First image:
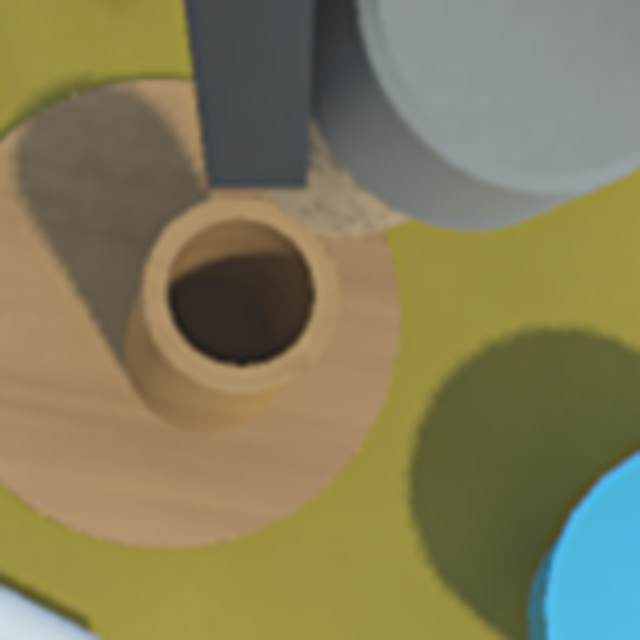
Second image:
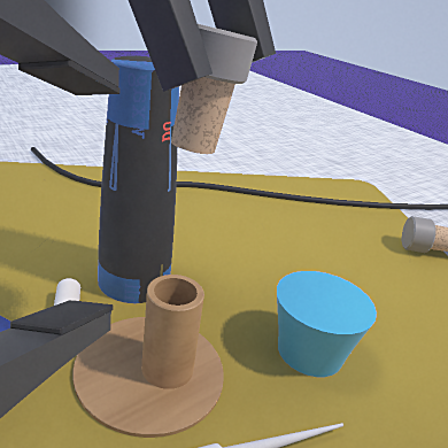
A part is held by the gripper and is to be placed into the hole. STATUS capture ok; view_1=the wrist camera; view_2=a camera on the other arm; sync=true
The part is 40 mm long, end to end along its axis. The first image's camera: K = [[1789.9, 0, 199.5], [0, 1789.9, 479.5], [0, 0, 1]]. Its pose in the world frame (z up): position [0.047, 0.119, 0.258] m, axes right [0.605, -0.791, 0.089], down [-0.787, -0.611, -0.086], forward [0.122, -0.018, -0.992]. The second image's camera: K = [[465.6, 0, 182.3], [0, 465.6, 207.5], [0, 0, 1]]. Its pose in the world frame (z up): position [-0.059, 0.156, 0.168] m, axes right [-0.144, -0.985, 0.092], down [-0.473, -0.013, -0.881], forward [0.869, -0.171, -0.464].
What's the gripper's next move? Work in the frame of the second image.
Tilt the part's rear end 7° to the left and 6° toward the viewer, pivoting on its tip. Move the part 1 mm to the left and 2 mm toward the viewer. Then push it straight in.
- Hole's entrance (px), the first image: (240, 292)
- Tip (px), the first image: (342, 144)
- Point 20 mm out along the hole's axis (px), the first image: (261, 257)
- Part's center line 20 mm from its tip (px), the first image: (430, 82)
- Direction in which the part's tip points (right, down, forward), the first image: [-0.25, 0.05, 0.97]
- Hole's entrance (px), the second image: (175, 291)
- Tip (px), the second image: (193, 146)
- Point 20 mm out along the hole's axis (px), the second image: (180, 250)
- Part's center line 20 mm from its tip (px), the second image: (206, 90)
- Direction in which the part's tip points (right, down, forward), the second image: [-0.23, 0.90, 0.37]
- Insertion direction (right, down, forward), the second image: [-0.09, 0.88, 0.46]
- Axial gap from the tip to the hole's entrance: 64 mm
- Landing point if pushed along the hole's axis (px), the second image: (177, 289)
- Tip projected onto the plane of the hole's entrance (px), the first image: (254, 288)
